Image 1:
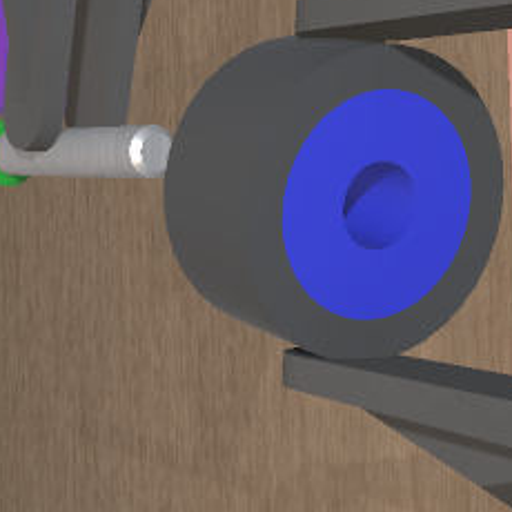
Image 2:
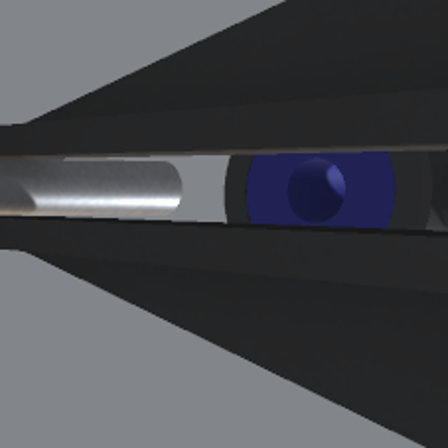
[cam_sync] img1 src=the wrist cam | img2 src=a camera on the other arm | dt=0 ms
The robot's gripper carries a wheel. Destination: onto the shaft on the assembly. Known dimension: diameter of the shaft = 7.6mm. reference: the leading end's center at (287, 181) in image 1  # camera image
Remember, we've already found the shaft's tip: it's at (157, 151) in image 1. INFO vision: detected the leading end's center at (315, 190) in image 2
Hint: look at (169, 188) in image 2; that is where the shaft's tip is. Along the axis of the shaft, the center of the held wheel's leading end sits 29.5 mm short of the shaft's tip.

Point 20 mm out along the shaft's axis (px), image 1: (242, 151)
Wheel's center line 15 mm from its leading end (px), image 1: (365, 202)
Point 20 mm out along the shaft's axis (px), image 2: (283, 189)
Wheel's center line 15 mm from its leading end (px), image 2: (380, 195)
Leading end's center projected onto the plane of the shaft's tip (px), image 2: (152, 189)
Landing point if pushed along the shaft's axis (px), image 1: (154, 178)
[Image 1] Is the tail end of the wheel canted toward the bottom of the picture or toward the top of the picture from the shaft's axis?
Down
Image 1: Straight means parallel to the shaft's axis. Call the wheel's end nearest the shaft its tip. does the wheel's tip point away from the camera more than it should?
yes
